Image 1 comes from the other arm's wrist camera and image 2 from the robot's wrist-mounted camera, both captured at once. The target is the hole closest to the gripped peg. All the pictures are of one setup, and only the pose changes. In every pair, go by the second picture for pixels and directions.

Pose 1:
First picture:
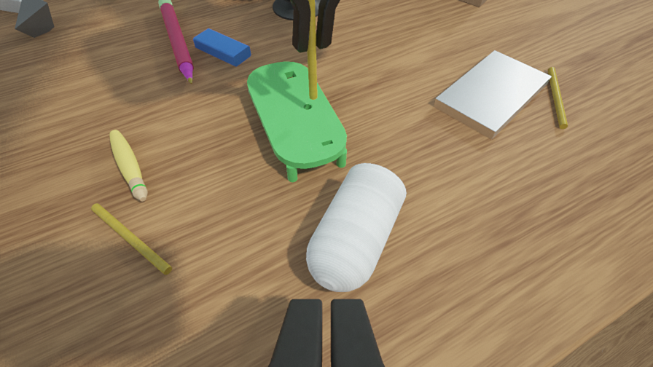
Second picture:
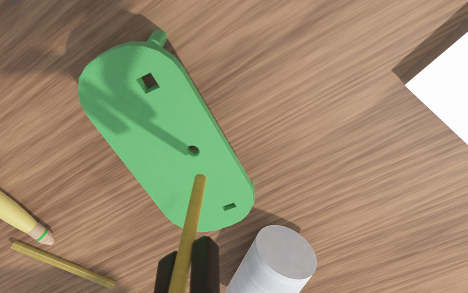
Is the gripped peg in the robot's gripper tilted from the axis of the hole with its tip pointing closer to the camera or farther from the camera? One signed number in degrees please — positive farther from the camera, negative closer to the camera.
1

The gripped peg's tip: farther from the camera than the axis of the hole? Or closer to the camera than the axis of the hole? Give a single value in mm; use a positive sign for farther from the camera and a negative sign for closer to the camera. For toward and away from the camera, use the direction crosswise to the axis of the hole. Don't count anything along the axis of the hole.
3

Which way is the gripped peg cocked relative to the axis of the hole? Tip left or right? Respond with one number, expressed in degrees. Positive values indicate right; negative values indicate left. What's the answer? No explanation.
1
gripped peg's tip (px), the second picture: (200, 178)

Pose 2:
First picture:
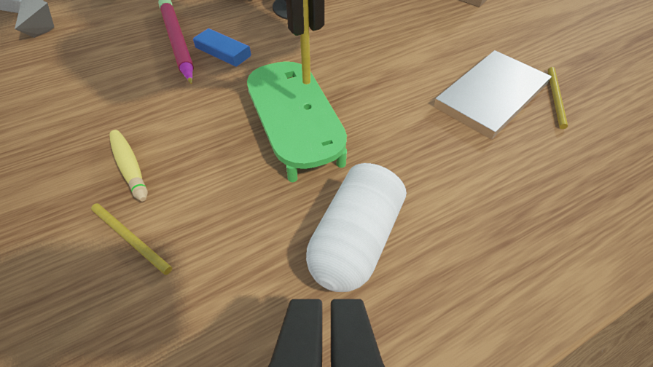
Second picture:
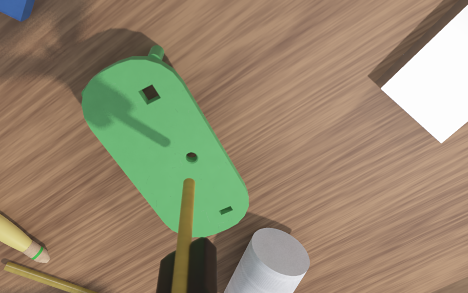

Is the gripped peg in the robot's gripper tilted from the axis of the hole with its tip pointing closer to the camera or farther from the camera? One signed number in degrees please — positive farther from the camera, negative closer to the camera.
0

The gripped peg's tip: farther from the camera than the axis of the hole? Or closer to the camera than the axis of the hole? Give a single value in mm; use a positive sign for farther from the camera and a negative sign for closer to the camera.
0

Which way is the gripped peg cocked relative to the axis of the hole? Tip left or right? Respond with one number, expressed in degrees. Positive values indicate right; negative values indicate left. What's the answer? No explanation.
0
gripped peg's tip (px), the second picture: (189, 183)
